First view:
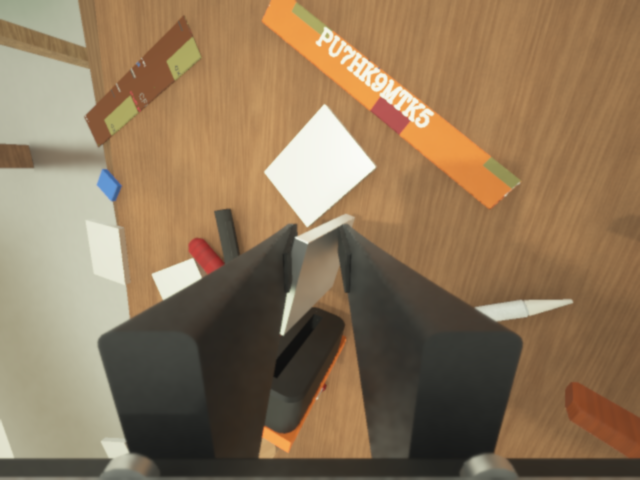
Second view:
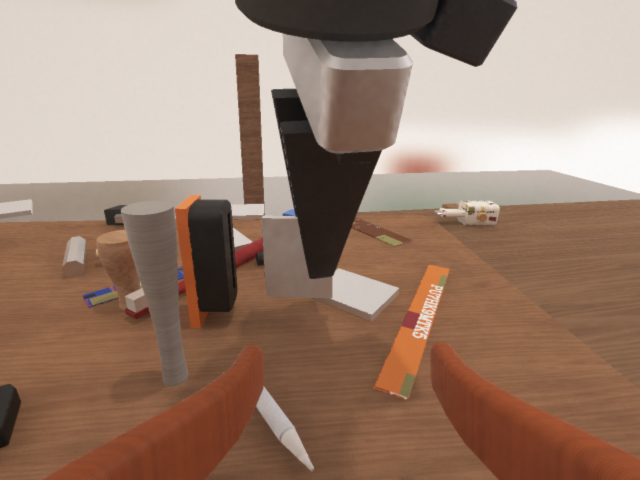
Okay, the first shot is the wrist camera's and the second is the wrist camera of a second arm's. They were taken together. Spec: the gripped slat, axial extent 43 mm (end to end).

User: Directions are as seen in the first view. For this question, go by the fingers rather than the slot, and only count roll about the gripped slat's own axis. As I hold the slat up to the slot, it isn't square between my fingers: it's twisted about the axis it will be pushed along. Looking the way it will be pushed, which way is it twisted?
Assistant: Clockwise
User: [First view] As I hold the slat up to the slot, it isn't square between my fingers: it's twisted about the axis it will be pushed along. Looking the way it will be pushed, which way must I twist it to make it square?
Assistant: Counterclockwise
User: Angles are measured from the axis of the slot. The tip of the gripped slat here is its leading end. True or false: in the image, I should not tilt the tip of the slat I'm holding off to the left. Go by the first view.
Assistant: True
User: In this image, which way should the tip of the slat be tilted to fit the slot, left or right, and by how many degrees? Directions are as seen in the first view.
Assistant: Right, 4 degrees
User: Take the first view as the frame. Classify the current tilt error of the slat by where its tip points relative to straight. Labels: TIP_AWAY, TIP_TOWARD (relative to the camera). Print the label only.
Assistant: TIP_AWAY
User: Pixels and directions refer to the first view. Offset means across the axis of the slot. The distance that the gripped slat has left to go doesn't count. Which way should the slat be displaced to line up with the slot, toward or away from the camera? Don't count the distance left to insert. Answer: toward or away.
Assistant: toward
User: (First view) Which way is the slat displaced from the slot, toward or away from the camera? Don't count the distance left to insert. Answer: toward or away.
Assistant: away
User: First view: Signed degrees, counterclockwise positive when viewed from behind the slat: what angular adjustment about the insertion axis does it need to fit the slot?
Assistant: +3
